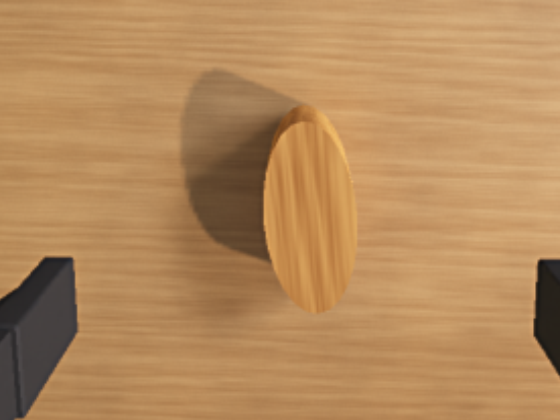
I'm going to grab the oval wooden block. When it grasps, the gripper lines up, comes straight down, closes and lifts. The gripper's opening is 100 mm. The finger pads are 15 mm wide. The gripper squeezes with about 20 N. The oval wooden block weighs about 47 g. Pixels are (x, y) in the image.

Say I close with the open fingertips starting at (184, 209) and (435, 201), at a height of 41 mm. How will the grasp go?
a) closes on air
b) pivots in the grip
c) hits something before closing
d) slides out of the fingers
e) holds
a
